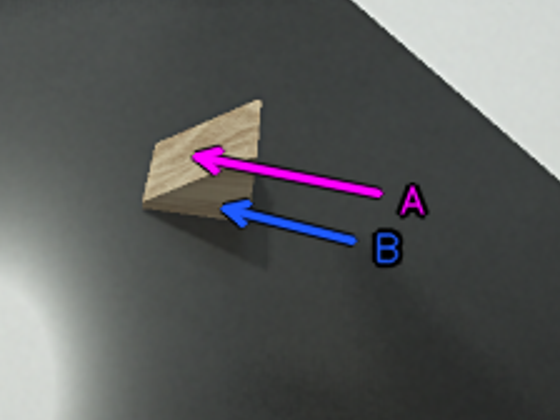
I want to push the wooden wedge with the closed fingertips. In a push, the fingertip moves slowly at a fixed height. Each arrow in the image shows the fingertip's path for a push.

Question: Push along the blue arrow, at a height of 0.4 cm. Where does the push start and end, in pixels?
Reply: From (352, 240) to (225, 208)

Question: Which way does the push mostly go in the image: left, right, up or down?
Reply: left

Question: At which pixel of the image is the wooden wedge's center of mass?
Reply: (215, 164)

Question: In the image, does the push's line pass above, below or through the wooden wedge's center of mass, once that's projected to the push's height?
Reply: Below it

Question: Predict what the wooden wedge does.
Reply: It slides, and turns clockwise by about 25° (seen from above).
